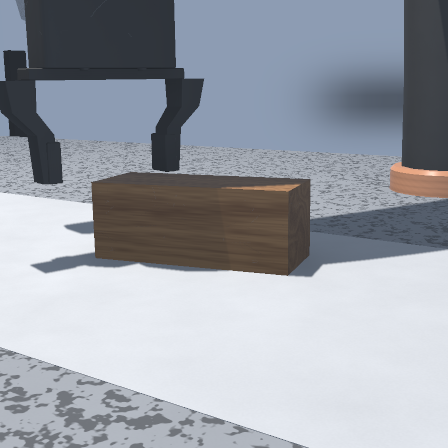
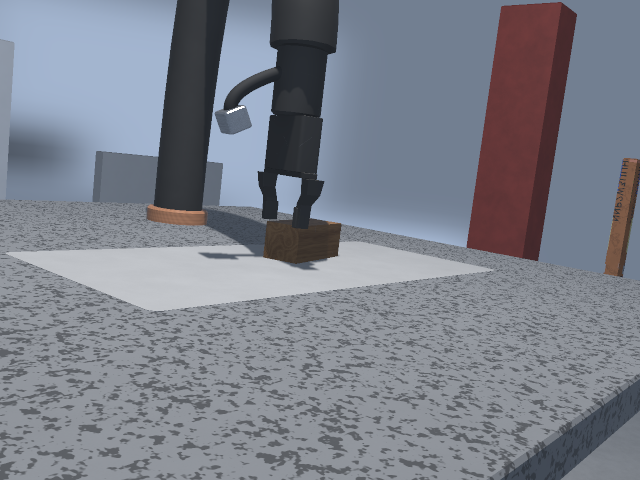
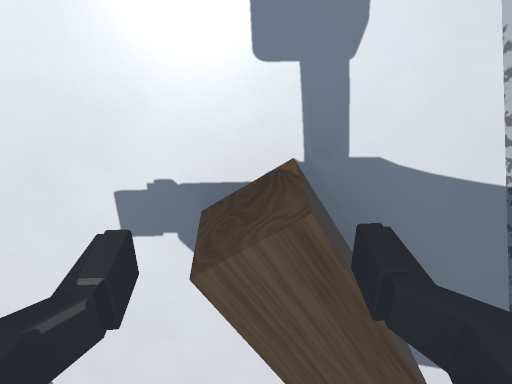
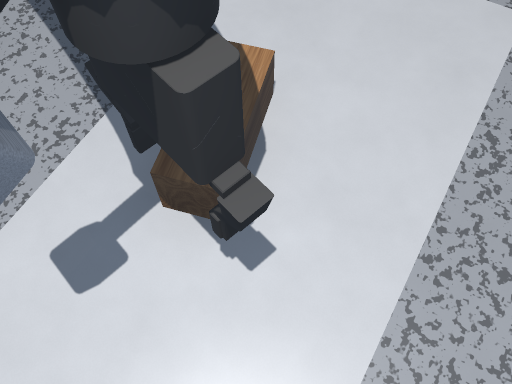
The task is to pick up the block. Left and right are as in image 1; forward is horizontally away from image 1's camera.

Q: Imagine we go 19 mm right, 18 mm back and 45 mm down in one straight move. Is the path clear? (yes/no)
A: no
